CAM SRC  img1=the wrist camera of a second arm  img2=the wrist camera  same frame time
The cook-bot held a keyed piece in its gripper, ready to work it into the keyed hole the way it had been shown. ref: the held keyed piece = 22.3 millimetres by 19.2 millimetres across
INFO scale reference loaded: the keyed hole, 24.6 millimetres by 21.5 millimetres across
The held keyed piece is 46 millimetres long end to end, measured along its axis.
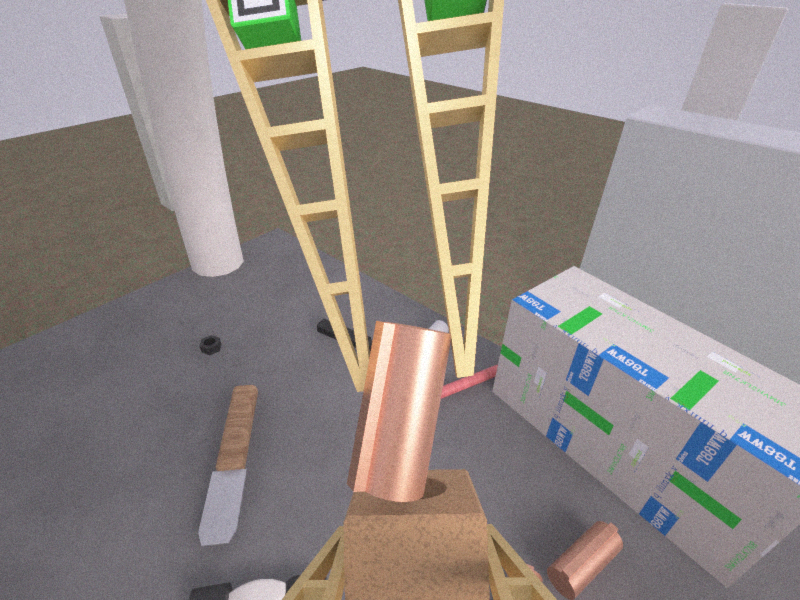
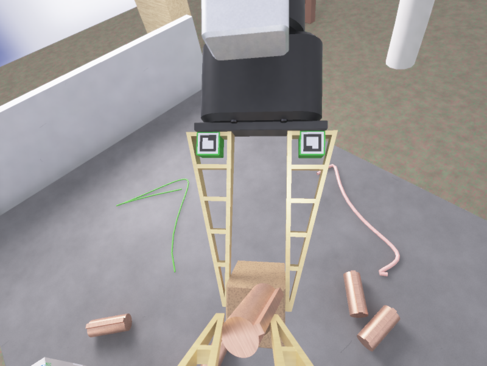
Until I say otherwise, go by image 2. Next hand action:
Swing the keyed piece's tail end 12° right, pivoting on its tip. Roll it 30° clockwise, as seen from its tail end. Move the keyed piece 3.6 mm left and 19.9 mm farther from the camera. Then push it straight in.
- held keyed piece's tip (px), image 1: (390, 486)
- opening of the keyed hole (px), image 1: (413, 486)
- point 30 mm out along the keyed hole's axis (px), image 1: (410, 393)
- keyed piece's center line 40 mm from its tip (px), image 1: (415, 347)
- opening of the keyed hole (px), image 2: (255, 321)
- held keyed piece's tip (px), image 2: (264, 298)
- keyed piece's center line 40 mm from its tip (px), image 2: (243, 330)
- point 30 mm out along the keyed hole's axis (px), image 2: (250, 350)
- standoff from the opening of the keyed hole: 6.8 mm
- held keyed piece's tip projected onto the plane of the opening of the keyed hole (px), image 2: (265, 293)
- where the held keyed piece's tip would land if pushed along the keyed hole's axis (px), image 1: (391, 510)

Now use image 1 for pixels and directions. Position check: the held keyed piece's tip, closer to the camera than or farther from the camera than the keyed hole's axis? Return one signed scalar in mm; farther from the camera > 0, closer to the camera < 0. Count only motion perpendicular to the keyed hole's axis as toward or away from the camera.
-19.0

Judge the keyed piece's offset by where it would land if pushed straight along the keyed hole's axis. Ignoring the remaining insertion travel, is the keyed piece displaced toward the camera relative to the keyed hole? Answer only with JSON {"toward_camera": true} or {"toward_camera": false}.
{"toward_camera": true}
